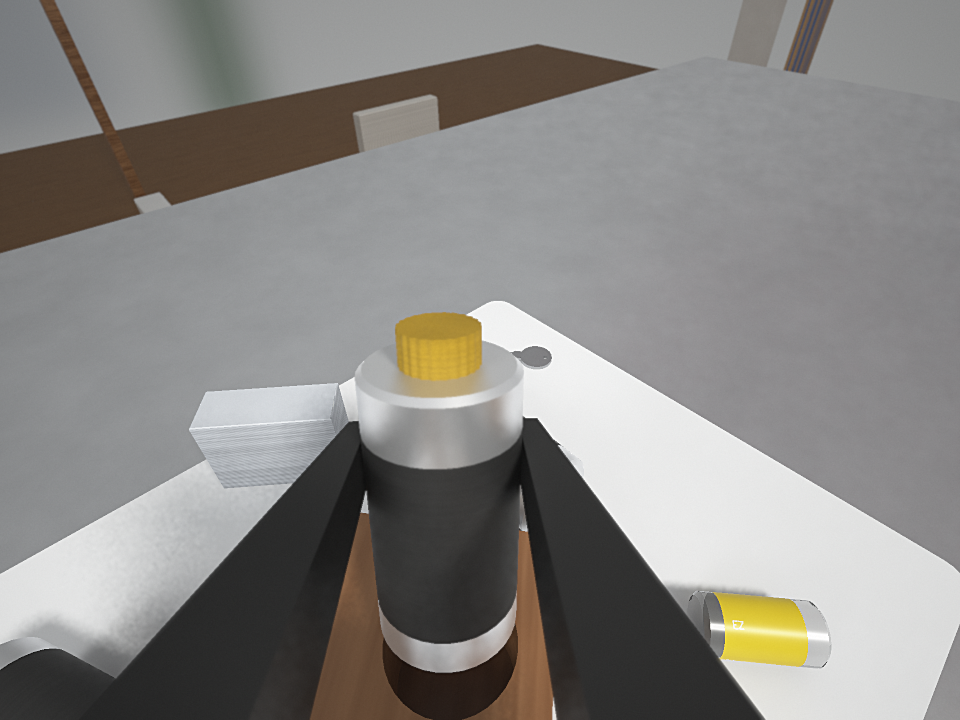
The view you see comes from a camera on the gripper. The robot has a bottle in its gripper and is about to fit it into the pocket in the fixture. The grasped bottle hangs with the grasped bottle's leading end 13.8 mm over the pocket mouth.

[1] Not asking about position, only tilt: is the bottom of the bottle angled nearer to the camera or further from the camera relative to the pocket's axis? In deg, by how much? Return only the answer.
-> nearer, 19°
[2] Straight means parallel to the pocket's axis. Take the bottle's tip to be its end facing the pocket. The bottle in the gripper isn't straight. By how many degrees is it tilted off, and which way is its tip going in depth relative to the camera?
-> 19°, tip toward the camera
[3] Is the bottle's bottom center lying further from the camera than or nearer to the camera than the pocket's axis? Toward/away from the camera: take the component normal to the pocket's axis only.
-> further
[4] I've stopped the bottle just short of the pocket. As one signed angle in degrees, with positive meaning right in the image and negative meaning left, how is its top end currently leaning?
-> 4°
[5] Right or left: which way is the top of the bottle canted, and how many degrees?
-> Right, 4 degrees
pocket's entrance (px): x=450, y=641
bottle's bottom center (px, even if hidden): x=448, y=613
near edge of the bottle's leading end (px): x=458, y=669
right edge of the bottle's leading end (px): x=508, y=604
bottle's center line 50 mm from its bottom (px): x=444, y=504
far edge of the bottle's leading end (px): x=440, y=567
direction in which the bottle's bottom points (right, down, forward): [0.00, 0.92, 0.39]
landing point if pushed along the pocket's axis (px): x=450, y=627
